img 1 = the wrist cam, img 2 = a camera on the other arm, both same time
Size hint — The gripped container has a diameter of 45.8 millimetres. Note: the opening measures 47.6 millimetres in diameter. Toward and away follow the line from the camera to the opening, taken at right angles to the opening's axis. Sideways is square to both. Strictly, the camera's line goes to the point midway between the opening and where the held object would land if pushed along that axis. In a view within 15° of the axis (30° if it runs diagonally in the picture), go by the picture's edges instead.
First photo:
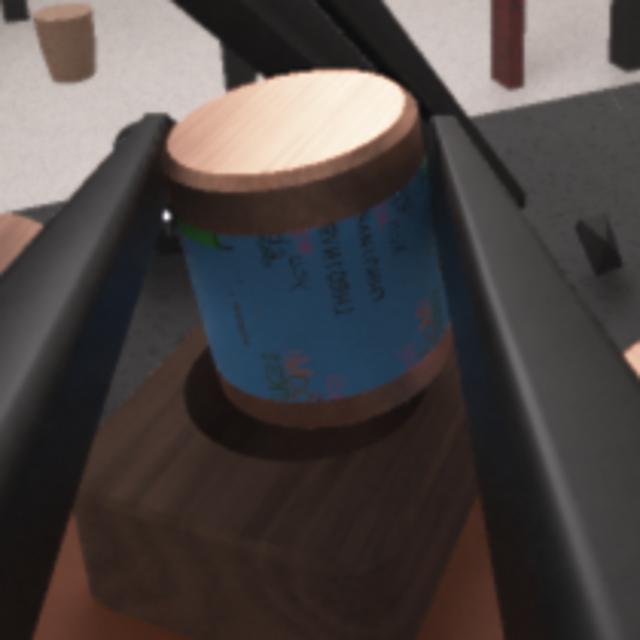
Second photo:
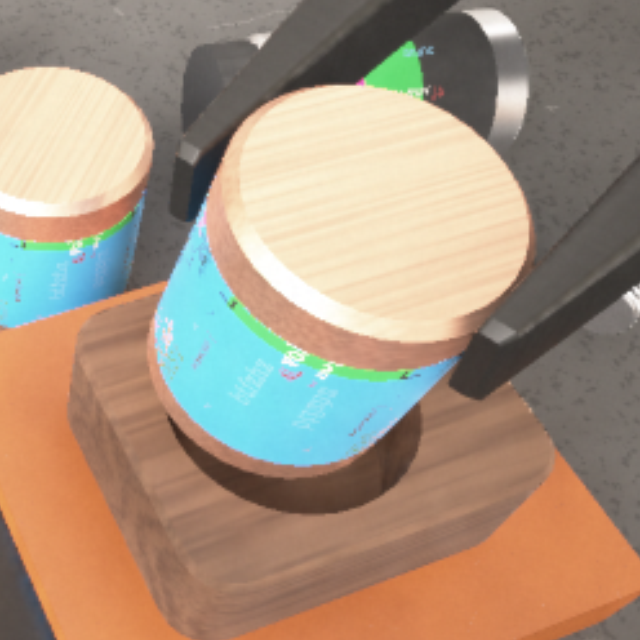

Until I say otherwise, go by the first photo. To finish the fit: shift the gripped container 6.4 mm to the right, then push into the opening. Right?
No. That move goes the wrong way. Tilt the gripped container's top 7° to the right, pivoting on its lower end. Move the gripped container 6.4 mm to the left. Then push it straight in.
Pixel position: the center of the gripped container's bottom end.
(337, 354)
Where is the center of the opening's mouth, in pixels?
(306, 376)
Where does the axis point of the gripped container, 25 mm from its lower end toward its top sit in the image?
(313, 244)
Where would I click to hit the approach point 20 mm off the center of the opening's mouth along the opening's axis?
(298, 288)
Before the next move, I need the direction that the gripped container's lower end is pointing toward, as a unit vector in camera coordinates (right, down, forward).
[0.17, 0.90, 0.40]
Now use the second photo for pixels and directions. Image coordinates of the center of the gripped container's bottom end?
(266, 368)
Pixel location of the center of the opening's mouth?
(291, 399)
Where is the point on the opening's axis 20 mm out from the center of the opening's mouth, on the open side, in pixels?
(320, 337)
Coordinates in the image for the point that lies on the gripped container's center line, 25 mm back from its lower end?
(316, 294)
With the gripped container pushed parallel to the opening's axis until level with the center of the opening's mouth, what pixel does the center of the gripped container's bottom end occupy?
(261, 380)
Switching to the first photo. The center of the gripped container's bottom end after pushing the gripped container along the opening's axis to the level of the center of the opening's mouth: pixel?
(339, 372)
